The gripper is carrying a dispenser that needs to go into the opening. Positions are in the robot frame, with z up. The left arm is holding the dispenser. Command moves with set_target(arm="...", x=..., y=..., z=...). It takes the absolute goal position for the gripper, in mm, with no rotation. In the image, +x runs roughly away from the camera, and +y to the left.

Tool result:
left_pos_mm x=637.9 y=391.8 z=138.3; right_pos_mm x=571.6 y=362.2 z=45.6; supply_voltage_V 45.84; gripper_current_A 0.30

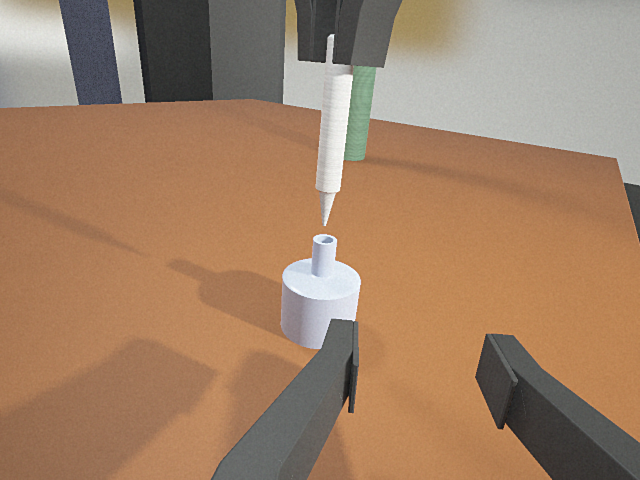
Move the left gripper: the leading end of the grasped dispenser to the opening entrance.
set_target(arm="left", x=642.3, y=390.0, z=128.4)
